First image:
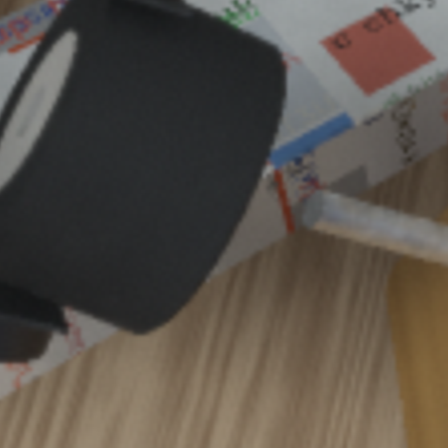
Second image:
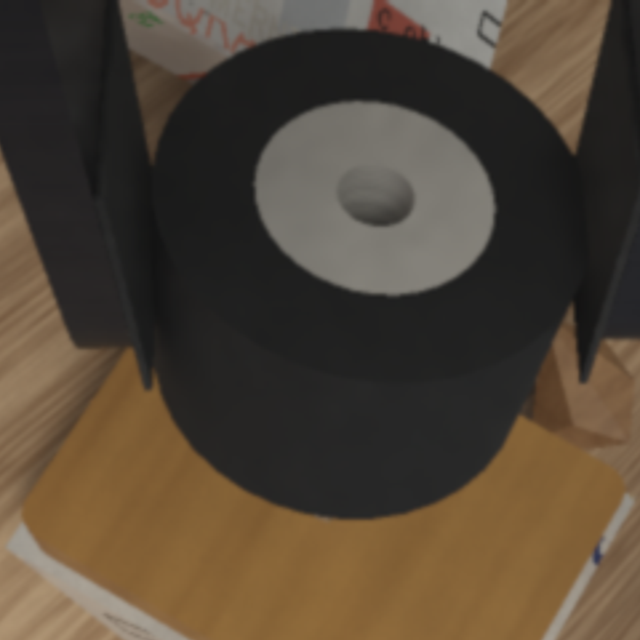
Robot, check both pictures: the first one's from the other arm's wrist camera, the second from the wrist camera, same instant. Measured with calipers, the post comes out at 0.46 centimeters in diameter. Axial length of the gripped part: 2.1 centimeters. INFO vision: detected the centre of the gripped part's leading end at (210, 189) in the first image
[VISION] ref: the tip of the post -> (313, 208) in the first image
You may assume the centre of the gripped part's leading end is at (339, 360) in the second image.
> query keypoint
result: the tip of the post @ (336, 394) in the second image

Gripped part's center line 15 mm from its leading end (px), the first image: (84, 134)
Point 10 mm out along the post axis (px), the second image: (339, 350)
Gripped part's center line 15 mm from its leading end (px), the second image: (364, 249)
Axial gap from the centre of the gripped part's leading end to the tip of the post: 0.0143 m
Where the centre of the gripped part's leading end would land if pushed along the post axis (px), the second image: (334, 422)
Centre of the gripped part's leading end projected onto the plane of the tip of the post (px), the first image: (322, 219)

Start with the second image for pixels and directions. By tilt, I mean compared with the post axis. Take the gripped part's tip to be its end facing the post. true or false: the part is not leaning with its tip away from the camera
true

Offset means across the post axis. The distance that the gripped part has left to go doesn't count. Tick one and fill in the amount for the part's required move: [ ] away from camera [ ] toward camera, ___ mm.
Away from camera, 3.1 mm

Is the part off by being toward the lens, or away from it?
Toward the lens, 3.1 mm.

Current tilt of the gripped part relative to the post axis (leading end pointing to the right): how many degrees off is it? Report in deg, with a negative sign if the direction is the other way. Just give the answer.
-5

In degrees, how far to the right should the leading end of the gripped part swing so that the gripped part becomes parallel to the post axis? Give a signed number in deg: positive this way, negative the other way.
5
